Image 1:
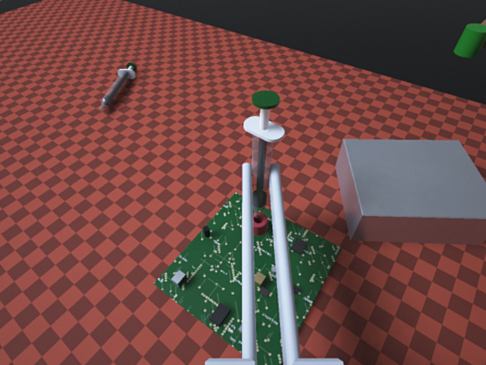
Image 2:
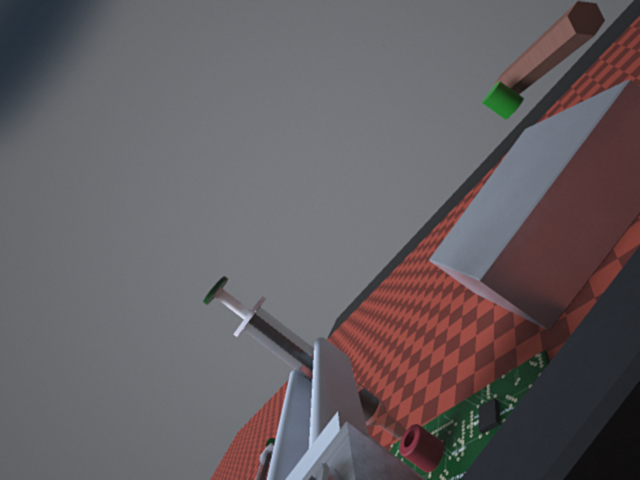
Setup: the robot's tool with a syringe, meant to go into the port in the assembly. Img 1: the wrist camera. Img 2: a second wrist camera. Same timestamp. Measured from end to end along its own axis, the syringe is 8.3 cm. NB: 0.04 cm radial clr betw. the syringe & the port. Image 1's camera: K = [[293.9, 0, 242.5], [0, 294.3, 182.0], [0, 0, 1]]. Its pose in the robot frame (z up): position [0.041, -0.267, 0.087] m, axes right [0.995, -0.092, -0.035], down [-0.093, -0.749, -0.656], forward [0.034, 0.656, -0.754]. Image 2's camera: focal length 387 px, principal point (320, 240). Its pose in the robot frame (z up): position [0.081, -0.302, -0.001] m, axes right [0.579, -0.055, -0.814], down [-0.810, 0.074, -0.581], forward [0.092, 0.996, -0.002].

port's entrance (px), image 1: (258, 219)
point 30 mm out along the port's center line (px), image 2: (338, 388)
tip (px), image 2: (402, 433)
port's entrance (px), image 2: (409, 438)
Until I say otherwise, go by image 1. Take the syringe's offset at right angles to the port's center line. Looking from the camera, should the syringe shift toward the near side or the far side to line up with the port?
Near side
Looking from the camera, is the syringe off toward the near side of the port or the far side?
Far side
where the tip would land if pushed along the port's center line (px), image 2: (407, 437)
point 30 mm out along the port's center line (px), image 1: (258, 188)
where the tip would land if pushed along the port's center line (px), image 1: (257, 217)
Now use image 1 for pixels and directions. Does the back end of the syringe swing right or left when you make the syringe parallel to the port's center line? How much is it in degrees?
left, 2 degrees
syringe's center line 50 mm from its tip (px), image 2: (288, 346)
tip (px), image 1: (257, 215)
